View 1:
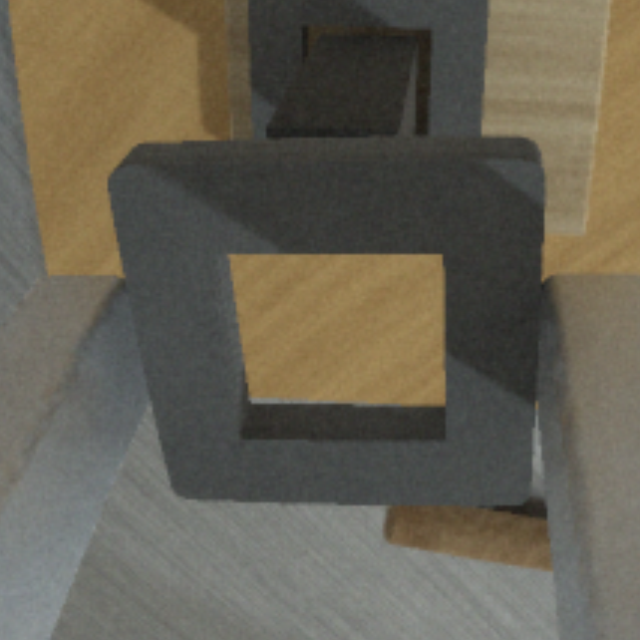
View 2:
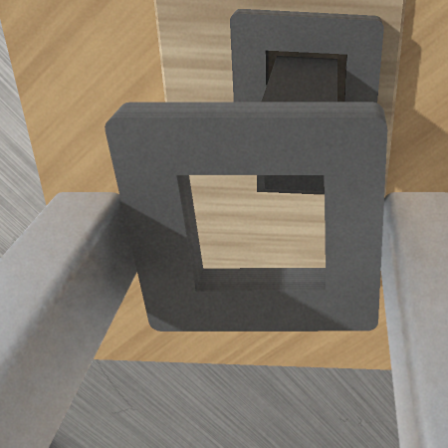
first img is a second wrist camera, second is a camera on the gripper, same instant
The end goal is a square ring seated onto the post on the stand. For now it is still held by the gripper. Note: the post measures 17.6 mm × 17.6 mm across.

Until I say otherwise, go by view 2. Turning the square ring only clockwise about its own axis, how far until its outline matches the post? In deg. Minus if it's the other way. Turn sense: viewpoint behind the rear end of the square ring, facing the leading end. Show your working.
Across its leading end, its midline runs from (141, 215) to (379, 215)
Matched to the post, that would run from (140, 210) to (379, 220)
So it's rolled about 3° anticlockwise
Answer: 3
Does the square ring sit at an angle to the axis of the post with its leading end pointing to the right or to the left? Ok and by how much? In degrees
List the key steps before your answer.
Leading end at (260, 215)
10 mm back along its center line: (253, 247)
If it were straight, that would be at (253, 247)
The difference has a component of 0.2 px to the right
At about 6.26 px/mm, that's 0.2 / 6.26 = 0.0 mm
Its rear end leans asin(0.0 / 10) = 0° that way
Answer: 0°
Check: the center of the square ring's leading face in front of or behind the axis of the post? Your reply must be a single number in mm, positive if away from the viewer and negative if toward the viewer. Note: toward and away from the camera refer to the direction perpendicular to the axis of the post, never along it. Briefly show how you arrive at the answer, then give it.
View 2: leading end at (260, 215), post at (295, 162)
View 1: leading end at (340, 319), post at (331, 195)
Let g be the gap along the axis, d the offset away from view 2's camera, and s the offset to the right in view 2
s ≈ -4.7 mm
In view 2 it looks 10.1 mm out along the axis: 0.44 g + 0.9 d + 0.04 s = 10.1
In view 1 it looks 12.5 mm out along the axis: 0.43 g - 0.9 d + 0.12 s = 12.5
Solving: g = 26.8 mm, d = -1.7 mm
Answer: -1.7
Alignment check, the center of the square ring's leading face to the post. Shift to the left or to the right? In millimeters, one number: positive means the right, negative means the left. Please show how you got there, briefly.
Leading end at (260, 215), post at (295, 162)
Gap along the axis ≈ 26.8 mm
Pushed straight on, it lands at (275, 151)
Its miss has a component of 21.9 px to the left
Scale that way ≈ 4.61 px/mm
Offset = 21.9 / 4.61 = 4.8 mm
Answer: 4.8
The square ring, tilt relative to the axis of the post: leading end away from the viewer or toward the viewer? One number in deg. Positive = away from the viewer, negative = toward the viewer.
0
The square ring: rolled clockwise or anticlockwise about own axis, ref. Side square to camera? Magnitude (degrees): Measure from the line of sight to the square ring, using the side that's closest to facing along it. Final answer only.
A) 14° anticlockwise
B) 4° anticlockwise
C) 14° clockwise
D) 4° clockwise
A
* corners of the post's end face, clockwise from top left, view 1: (279, 146), (382, 149), (381, 243), (282, 239)
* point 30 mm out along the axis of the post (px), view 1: (294, 312)
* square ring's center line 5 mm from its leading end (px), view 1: (334, 344)
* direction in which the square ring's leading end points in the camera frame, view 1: [0.00, -0.51, 0.86]
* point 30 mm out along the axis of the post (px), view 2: (283, 238)
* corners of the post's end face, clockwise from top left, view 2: (263, 132), (327, 135), (325, 191), (264, 188)
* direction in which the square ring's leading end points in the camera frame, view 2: [0.00, -0.52, 0.86]
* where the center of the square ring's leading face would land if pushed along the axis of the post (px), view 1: (363, 214)
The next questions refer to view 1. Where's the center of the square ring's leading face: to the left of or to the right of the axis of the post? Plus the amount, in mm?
right, 4.9 mm
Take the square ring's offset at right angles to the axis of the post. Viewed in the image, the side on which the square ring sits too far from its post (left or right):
Right
